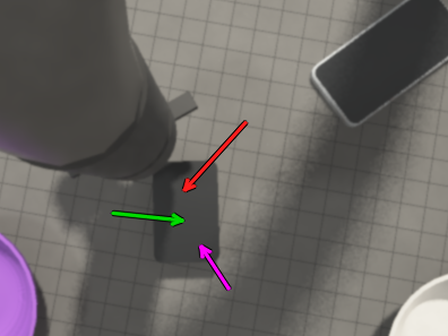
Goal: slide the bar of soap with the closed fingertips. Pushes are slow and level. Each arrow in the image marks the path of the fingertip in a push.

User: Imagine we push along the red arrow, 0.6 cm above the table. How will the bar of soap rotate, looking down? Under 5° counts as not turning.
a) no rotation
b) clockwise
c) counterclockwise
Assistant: c
